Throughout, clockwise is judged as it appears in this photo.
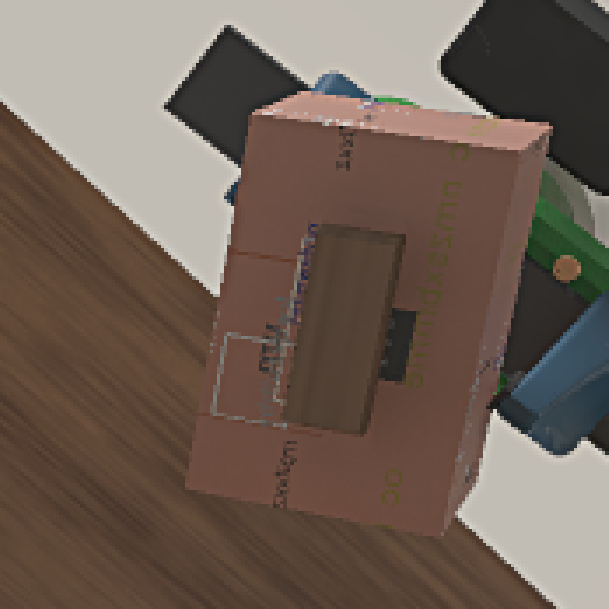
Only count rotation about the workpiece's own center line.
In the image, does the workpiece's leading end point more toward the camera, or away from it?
toward
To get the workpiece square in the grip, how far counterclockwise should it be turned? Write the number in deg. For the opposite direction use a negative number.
-29
